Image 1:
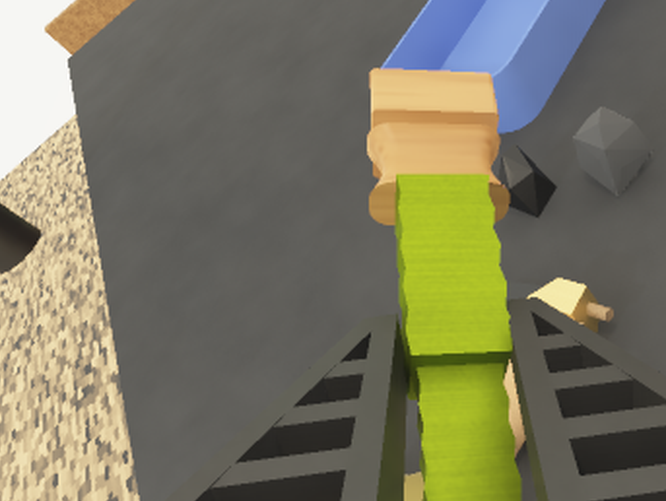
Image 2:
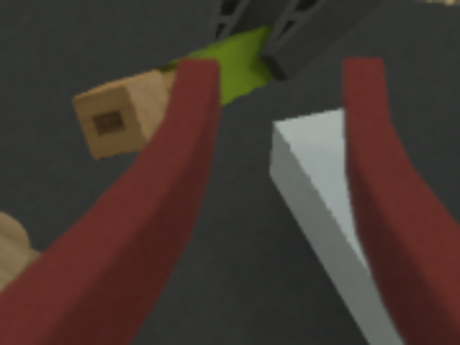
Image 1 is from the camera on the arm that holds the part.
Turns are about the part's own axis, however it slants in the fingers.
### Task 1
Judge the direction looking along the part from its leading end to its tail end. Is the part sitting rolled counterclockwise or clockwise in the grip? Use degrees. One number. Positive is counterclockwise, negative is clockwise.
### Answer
10
